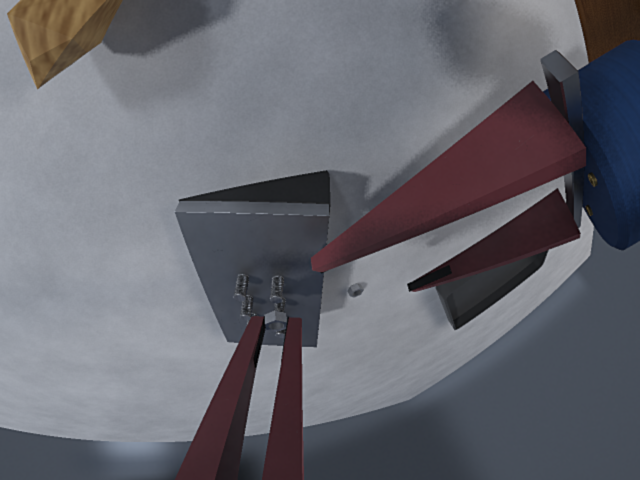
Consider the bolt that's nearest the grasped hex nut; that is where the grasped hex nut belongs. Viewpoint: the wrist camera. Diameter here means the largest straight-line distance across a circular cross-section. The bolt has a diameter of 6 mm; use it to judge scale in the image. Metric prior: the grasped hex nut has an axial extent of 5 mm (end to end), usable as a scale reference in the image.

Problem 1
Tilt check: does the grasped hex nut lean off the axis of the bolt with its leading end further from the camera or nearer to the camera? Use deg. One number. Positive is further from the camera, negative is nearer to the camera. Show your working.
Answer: Leading end at x=275, y=316
10 mm back along its center line: x=277, y=335
If it were straight, that would be at x=273, y=335
The difference has a component of 0.3 px nearer to the camera
At about 0.97 px/mm, that's 0.3 / 0.97 = 0.3 mm
Its rear end leans asin(0.3 / 10) = 2° that way, so its leading end points further from the camera
=> 2

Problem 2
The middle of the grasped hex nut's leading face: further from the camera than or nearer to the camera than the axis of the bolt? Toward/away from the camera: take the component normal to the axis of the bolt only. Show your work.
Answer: Leading end at x=275, y=316, bolt at x=275, y=300
Gap along the axis ≈ 6.4 mm
Pushed straight on, it lands at x=276, y=304
Its miss has a component of 4.3 px further from the camera
Scale that way ≈ 1.13 px/mm
Offset = 4.3 / 1.13 = 3.8 mm
=> further

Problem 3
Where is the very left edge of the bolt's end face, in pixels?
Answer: x=269, y=299

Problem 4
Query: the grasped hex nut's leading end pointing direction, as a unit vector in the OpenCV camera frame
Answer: [-0.14, -0.71, 0.69]

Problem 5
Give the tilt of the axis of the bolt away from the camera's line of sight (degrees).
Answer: 58 deg

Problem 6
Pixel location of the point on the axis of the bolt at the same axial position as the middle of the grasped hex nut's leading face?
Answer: x=274, y=312
